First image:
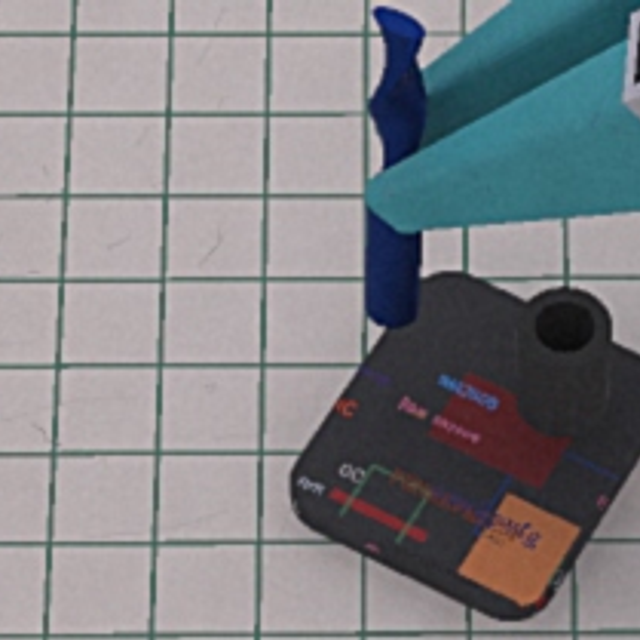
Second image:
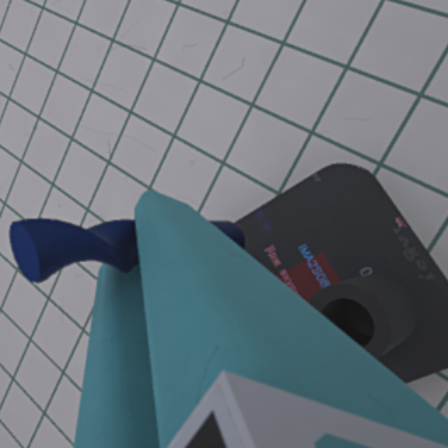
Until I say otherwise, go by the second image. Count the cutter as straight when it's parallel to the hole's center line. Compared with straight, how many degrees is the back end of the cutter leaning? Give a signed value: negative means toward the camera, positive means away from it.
-4°
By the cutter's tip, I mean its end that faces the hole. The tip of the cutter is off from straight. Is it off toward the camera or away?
away
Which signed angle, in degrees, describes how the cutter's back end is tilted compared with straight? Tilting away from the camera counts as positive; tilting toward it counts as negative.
-4°
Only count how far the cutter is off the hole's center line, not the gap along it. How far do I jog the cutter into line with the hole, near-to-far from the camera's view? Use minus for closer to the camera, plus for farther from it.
-20 mm
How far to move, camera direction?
20 mm toward the camera.
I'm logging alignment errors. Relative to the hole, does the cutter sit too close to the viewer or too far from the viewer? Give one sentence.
It sits too far from the viewer.
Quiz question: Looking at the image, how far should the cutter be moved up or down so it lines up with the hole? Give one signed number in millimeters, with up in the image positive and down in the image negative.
-25 mm
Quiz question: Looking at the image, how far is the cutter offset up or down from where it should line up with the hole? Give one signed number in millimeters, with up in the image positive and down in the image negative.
+25 mm
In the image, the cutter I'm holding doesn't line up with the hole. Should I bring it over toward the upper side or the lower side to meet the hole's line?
lower
